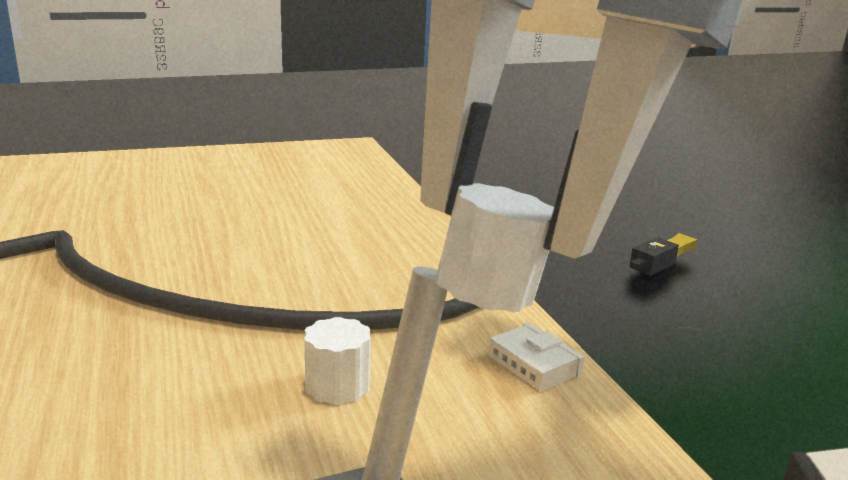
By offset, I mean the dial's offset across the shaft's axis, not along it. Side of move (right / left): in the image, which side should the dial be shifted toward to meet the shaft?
Left

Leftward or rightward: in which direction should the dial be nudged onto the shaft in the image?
Leftward

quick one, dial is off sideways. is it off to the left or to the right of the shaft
to the right

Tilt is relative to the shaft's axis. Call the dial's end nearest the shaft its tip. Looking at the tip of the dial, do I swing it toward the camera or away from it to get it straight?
Toward

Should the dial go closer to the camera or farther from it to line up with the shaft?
Farther

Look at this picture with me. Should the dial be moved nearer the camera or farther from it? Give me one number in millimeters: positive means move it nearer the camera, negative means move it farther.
-4.8 mm

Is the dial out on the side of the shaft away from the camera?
No
